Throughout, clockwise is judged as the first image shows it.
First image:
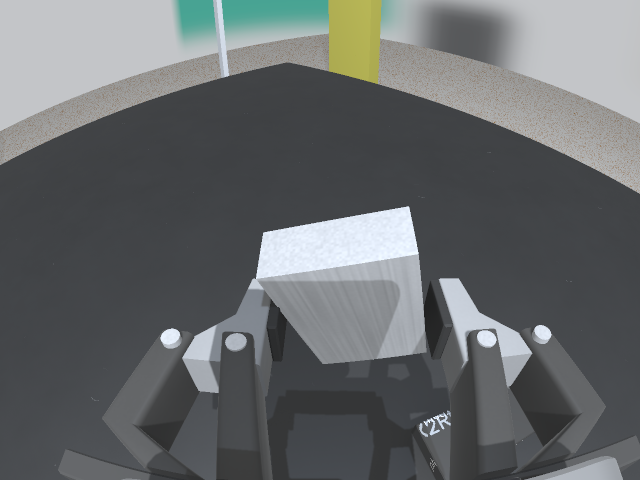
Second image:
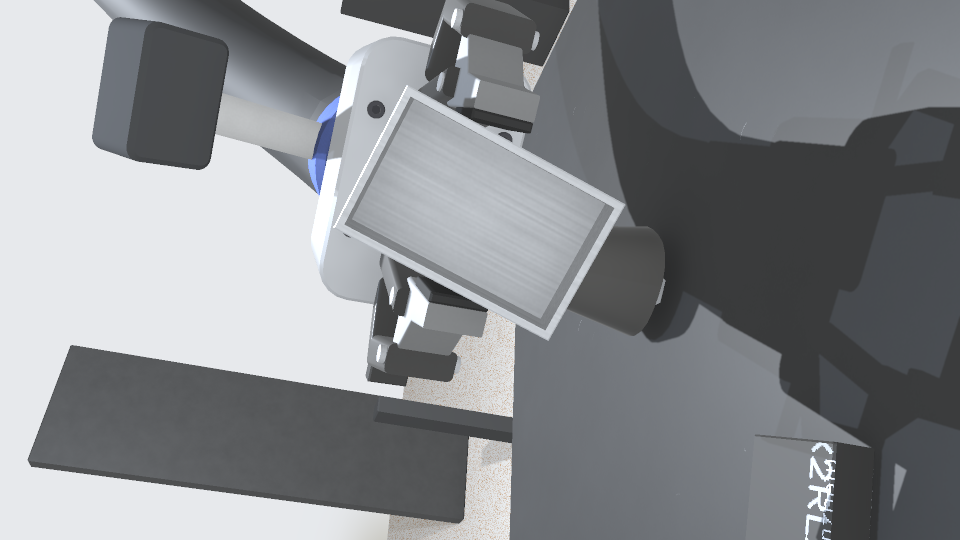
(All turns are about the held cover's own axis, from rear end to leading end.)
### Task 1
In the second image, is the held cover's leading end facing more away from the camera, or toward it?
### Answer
Toward

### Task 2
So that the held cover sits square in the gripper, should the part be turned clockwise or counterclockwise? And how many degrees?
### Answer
Clockwise, 15 deg
